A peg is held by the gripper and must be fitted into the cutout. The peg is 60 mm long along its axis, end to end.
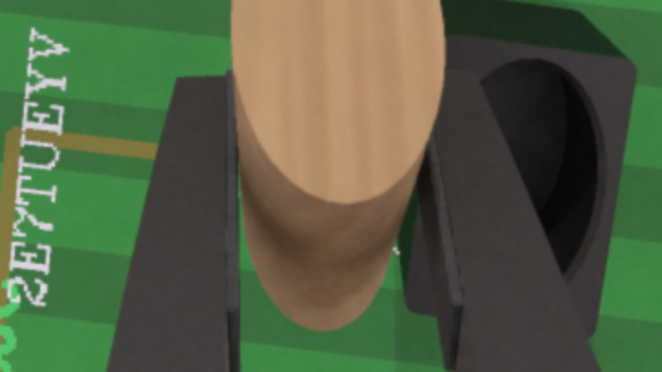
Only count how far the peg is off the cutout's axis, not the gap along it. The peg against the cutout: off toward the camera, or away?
toward the camera
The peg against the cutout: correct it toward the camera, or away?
away
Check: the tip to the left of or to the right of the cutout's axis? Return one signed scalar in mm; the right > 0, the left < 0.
-28.3
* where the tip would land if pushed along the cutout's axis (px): (319, 178)
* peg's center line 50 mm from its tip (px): (333, 65)
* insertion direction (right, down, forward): [0.07, -0.07, 0.99]
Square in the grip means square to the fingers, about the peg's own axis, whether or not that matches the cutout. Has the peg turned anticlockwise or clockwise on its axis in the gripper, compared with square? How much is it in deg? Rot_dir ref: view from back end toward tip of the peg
0 degrees
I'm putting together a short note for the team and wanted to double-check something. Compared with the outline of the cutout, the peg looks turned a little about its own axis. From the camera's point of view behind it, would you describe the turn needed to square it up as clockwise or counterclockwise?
Clockwise
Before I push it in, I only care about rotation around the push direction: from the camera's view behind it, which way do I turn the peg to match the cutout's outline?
Clockwise
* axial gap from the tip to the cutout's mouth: 10.0 mm
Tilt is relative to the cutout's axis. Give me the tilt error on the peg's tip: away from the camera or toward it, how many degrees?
Away from the camera, 33°
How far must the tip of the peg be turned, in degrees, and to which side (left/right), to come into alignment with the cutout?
9 degrees, right
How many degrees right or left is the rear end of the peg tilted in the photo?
9° right.
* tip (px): (318, 199)
